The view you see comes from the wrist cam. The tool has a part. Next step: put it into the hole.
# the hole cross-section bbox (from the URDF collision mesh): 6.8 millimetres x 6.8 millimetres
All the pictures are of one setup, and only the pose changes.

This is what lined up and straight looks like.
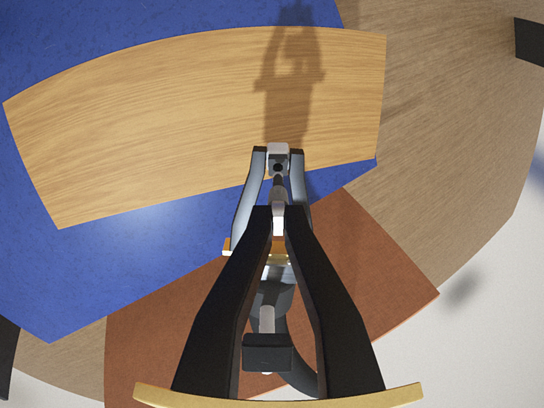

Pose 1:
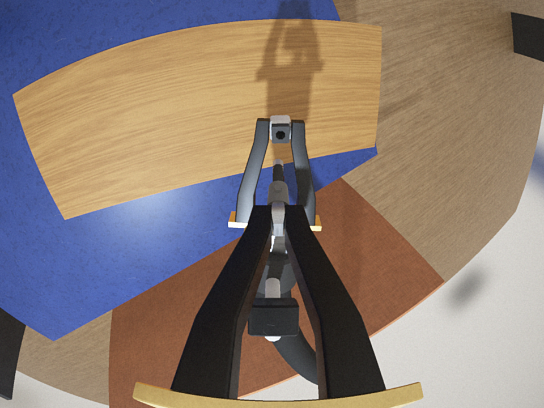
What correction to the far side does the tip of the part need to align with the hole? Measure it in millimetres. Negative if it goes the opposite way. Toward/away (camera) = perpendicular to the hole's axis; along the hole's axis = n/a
-4.9

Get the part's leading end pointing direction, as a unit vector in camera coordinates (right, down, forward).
[0.01, -0.80, 0.61]

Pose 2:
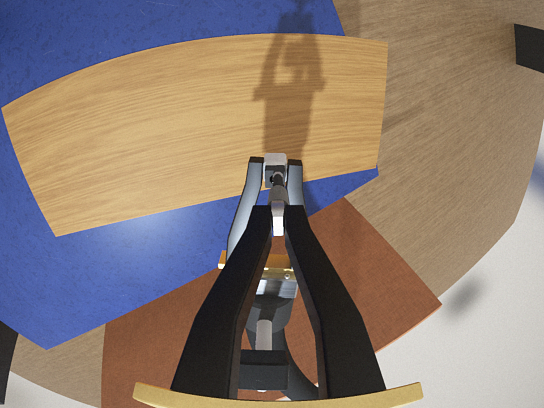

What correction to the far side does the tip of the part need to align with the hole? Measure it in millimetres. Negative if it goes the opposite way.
+3.3

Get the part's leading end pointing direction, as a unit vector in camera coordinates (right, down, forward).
[0.02, -0.60, 0.80]

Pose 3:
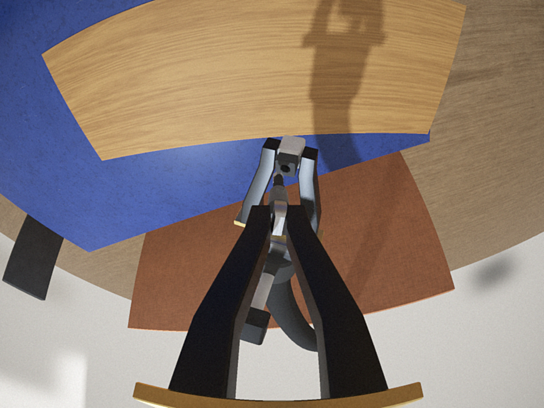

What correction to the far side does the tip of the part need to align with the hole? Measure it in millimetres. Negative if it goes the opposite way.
-1.0

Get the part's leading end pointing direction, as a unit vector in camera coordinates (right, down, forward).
[0.02, -0.60, 0.80]

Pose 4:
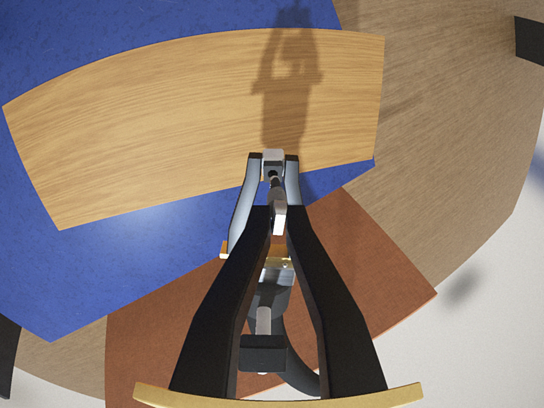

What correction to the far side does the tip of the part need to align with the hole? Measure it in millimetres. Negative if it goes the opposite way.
+2.7

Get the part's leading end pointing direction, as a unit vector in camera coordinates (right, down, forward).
[-0.04, -0.54, 0.84]

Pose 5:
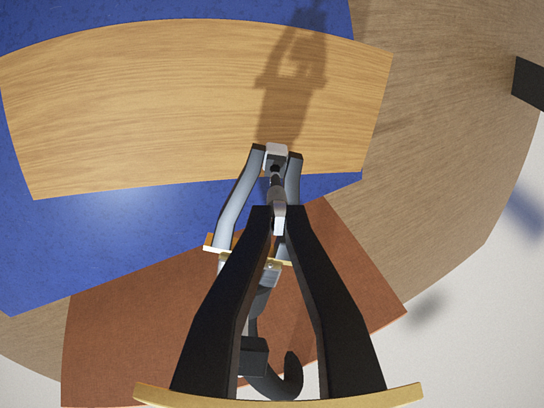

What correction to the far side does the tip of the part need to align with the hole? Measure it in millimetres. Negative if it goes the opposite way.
-1.3

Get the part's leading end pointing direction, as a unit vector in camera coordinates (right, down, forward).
[-0.03, -0.60, 0.80]

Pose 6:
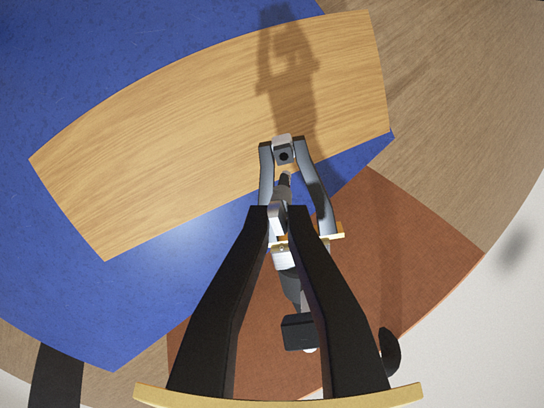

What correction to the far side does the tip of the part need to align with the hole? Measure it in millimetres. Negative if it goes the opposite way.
+1.2

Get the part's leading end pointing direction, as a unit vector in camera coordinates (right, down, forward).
[0.14, -0.62, 0.77]

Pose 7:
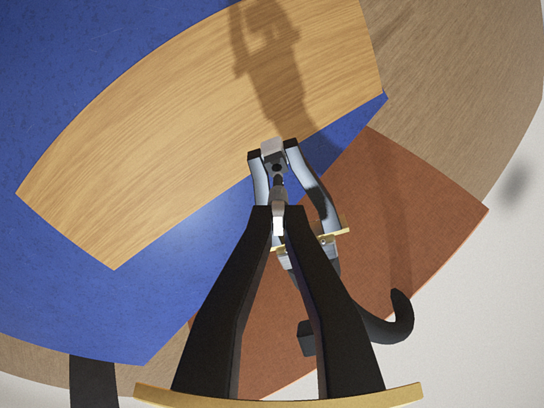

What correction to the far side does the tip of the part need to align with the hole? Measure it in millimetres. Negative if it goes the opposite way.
+0.2

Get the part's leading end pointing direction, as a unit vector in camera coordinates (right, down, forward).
[0.02, -0.60, 0.80]
